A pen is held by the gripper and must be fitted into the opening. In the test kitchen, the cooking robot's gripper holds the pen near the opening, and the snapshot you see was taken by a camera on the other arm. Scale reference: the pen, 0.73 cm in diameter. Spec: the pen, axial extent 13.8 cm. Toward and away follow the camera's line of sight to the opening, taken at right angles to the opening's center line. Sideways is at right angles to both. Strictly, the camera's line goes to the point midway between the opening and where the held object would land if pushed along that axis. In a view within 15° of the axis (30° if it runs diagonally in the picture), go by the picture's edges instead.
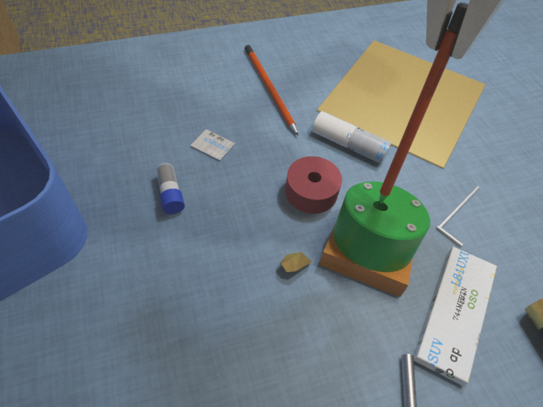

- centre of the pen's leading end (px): (378, 206)
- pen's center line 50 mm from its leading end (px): (403, 148)
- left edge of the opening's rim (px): (373, 202)
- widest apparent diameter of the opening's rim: 15 px
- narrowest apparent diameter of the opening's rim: 9 px
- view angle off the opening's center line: 54°
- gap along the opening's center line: 0.001 m
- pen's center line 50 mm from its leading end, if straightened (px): (403, 148)
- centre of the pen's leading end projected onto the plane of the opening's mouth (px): (378, 207)

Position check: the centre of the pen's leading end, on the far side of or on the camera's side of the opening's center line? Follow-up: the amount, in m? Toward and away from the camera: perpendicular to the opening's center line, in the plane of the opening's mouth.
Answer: camera's side, 0.003 m

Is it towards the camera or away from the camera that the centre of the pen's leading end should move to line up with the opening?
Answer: away

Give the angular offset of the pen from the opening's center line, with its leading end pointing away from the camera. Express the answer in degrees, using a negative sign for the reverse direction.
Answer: 0
